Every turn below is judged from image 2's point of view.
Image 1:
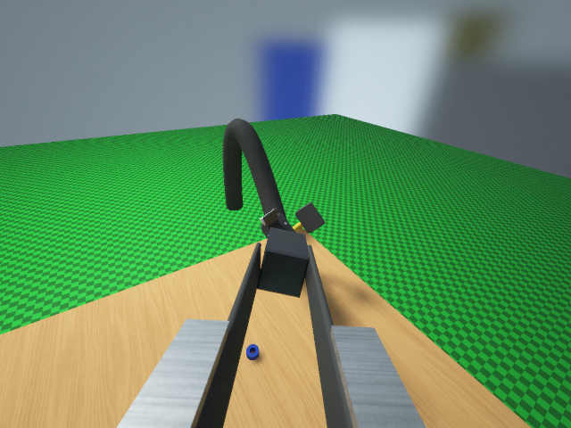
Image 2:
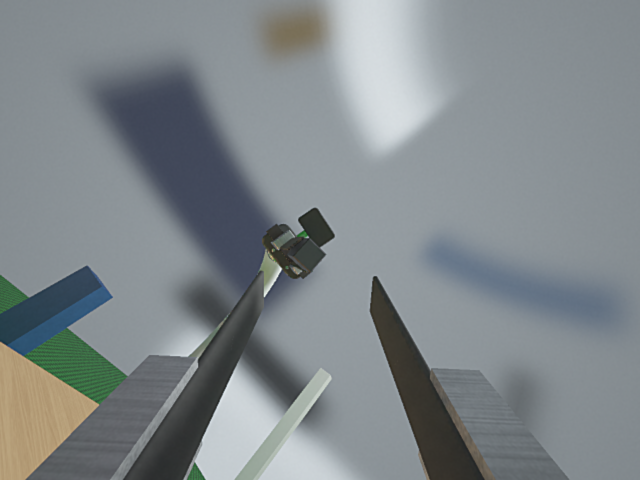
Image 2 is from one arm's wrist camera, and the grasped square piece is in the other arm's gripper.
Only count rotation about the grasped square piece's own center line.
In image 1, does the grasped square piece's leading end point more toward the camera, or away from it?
Away
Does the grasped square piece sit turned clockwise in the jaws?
No
